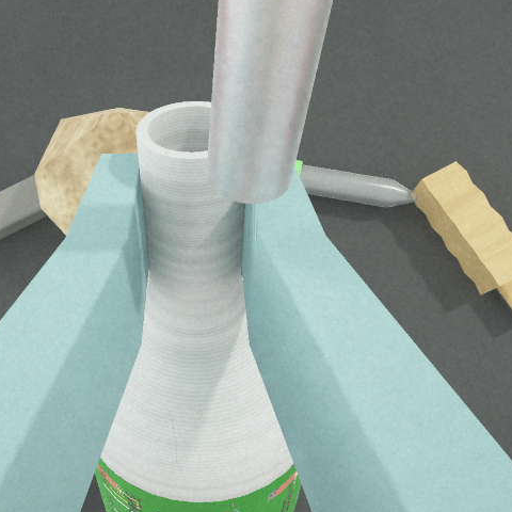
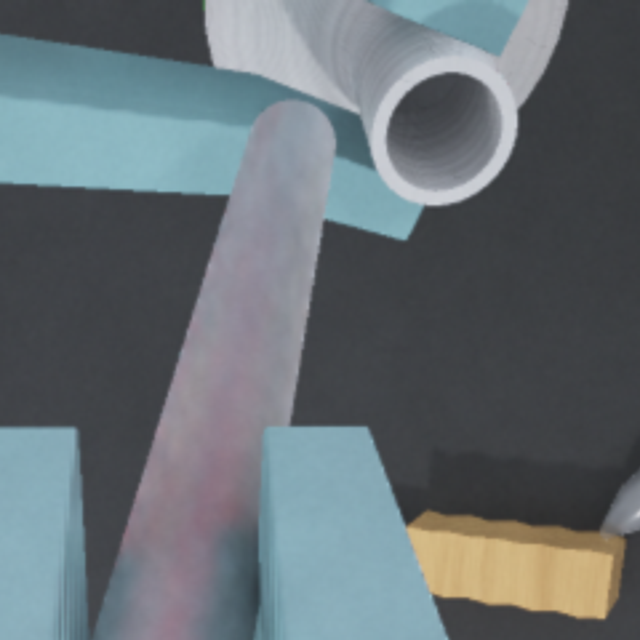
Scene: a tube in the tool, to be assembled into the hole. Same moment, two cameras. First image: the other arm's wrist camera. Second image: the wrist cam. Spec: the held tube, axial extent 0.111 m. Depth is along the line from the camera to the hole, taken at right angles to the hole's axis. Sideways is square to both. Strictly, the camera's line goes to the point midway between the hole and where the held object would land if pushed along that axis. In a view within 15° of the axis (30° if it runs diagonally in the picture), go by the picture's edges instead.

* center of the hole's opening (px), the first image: [192, 127]
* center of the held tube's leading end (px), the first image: [248, 174]
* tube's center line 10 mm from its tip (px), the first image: [258, 105]
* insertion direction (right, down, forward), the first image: [0.05, 0.74, 0.67]
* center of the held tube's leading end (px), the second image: [291, 146]
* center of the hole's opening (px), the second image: [443, 133]
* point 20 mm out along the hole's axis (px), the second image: [470, 194]
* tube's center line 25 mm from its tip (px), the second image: [272, 225]
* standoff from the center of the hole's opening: 3 mm
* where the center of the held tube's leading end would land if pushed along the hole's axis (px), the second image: [289, 137]
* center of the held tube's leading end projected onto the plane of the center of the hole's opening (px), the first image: [247, 193]
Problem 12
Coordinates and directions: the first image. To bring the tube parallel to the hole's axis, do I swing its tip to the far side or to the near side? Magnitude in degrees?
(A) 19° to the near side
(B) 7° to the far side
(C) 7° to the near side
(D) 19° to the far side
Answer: C
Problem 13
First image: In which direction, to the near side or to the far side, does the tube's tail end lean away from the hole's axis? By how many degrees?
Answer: 7° to the near side
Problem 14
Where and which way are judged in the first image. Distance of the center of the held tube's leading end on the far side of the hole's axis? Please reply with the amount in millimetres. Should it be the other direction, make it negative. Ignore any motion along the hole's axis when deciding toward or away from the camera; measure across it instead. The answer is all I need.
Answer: -17
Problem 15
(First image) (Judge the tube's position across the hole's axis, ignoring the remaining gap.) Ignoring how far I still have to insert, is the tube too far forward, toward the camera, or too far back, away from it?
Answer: It's too far forward.
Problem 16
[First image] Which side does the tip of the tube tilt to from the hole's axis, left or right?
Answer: left
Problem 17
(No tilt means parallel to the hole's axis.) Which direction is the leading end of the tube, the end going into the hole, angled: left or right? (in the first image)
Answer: left
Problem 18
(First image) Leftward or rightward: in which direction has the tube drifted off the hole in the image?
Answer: Rightward
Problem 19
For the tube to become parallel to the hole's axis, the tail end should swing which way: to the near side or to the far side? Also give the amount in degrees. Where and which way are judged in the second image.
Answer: 3° to the far side
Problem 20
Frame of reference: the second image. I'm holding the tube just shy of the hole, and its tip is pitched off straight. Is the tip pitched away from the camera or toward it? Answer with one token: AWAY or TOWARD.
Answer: AWAY
